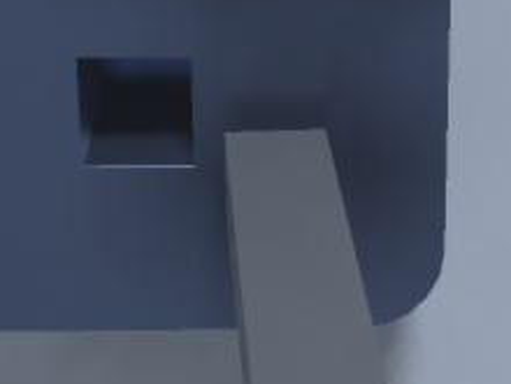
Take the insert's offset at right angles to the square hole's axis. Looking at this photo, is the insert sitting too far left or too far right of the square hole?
It's sitting too far right.
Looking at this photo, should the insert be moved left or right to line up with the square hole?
It should be moved left.
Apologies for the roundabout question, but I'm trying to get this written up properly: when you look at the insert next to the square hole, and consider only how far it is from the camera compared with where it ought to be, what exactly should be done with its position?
Move it closer to the camera
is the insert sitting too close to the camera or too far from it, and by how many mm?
too far from the camera, 2.9 mm
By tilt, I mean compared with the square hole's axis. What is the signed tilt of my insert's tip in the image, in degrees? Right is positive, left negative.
-4°
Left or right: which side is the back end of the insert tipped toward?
Right
